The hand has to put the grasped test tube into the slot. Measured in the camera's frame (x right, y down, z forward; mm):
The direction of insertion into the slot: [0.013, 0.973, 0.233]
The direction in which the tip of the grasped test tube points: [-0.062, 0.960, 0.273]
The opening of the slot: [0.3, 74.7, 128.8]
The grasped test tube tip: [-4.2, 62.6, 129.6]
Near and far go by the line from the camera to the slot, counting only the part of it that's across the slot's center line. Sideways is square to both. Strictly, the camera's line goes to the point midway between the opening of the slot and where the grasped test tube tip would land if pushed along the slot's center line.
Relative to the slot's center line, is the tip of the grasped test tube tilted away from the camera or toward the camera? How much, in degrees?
away, 2.6°
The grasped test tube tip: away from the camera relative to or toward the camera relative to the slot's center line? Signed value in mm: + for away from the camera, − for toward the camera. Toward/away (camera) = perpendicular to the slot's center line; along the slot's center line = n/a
4
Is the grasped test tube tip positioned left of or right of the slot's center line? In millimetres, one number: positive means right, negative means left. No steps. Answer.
-4
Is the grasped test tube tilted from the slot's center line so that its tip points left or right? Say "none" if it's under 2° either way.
left
